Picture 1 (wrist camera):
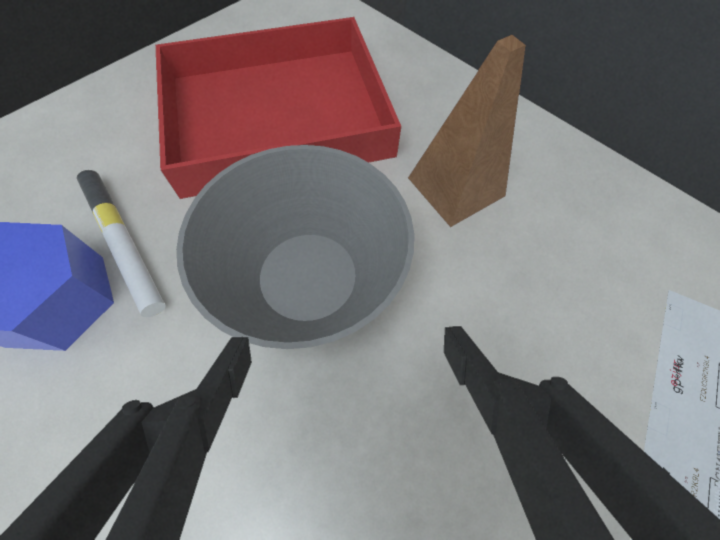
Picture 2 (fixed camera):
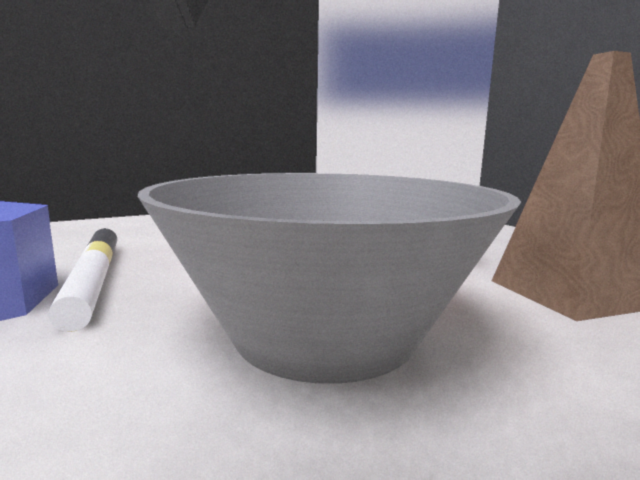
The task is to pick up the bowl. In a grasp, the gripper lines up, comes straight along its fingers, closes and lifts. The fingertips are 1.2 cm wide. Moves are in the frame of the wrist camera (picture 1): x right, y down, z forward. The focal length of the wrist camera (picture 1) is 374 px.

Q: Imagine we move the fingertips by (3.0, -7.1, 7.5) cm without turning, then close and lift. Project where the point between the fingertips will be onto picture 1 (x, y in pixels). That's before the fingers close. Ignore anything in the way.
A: (402, 201)

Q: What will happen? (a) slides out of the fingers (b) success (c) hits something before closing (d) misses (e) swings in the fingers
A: d
